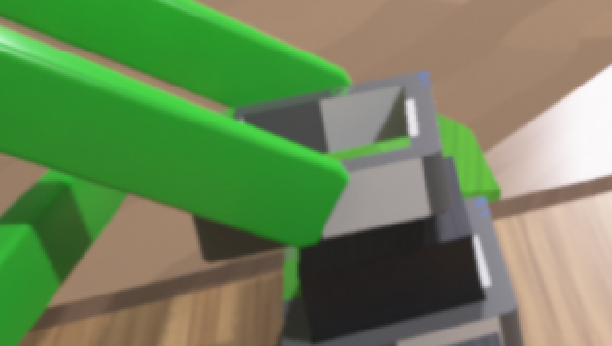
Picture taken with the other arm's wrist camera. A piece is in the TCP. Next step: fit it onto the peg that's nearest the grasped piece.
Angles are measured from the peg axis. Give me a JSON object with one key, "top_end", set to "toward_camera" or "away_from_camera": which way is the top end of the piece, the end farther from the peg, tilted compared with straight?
{"top_end": "away_from_camera"}
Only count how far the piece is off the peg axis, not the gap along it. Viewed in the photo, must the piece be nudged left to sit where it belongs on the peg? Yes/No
No
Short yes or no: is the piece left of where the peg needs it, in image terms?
Yes
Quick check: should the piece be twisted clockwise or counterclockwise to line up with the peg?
counterclockwise
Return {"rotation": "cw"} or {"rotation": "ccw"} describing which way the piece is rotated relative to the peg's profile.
{"rotation": "cw"}
